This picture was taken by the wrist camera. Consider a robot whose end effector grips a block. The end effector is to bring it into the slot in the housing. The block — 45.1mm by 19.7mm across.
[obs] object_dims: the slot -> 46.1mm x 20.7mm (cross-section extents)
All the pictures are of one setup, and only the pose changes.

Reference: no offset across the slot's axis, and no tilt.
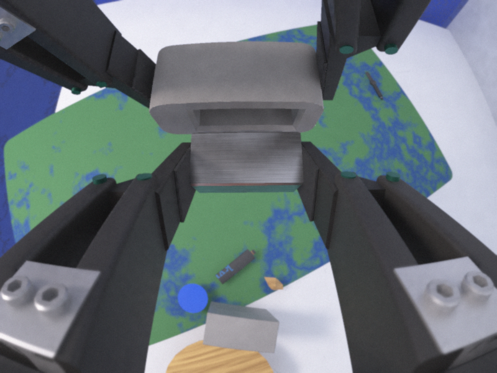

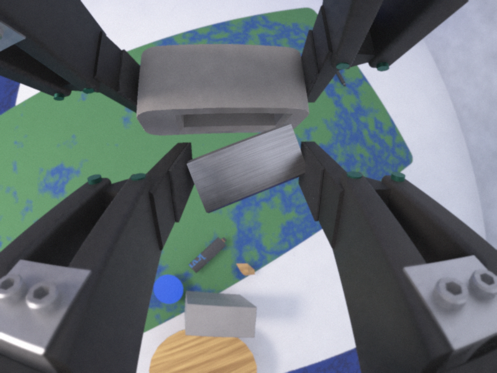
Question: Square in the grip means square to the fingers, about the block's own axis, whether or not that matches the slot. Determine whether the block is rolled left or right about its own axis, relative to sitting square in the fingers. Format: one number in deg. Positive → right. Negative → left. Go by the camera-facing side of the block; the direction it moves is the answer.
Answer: 6.9
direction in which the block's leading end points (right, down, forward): [-0.36, -0.93, -0.13]

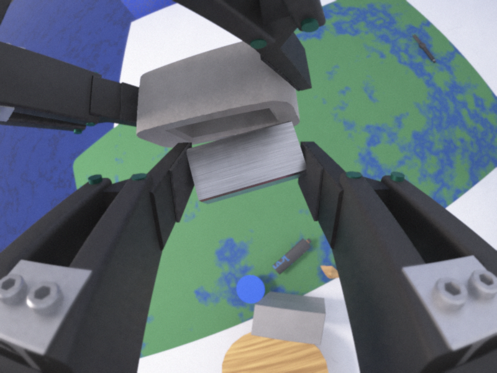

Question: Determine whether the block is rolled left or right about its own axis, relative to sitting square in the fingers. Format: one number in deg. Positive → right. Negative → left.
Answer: 0.2
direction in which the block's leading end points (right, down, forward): [-0.28, -0.96, 0.10]

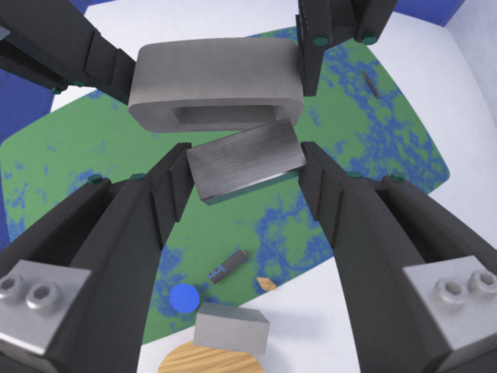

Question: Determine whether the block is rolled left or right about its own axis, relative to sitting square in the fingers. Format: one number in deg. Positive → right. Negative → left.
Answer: 0.0
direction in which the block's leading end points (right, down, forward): [-0.32, -0.93, 0.16]

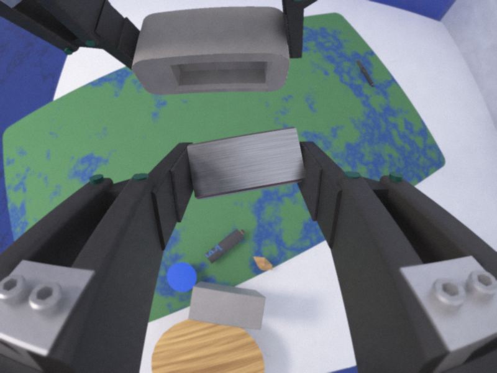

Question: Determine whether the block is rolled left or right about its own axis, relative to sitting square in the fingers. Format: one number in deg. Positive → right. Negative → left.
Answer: 0.6
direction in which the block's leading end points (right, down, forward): [-0.17, -0.98, 0.05]
